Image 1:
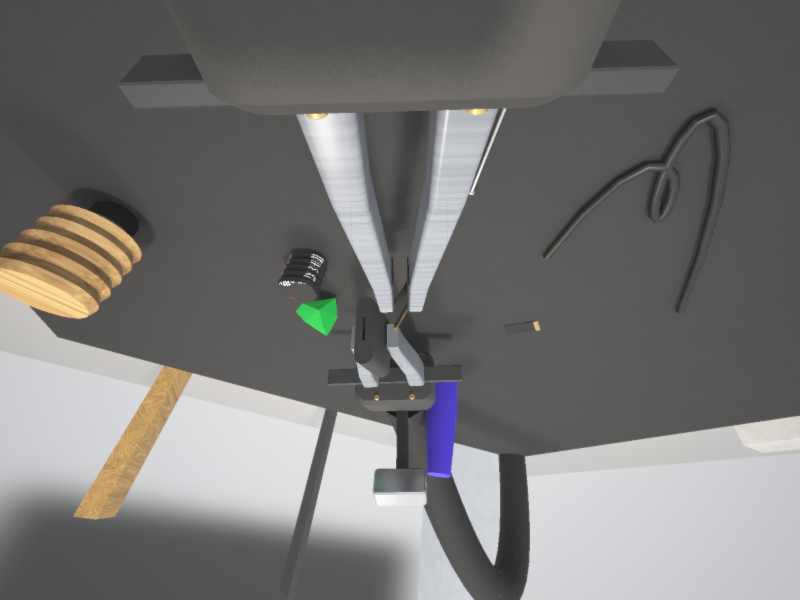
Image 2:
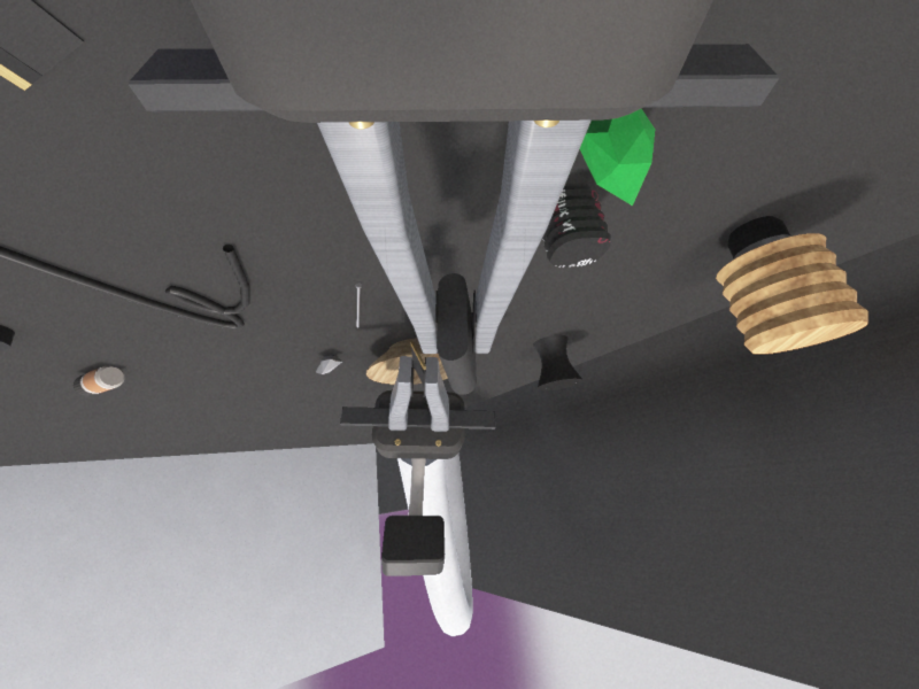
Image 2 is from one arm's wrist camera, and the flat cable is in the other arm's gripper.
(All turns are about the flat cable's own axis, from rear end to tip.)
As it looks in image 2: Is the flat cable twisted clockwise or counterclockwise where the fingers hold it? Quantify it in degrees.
counterclockwise, 28°

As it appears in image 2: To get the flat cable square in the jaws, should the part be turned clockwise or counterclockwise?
clockwise

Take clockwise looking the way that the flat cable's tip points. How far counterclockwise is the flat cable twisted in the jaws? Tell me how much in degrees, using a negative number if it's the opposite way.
-28

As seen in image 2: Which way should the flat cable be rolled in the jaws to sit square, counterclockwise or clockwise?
clockwise

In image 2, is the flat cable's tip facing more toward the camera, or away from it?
toward
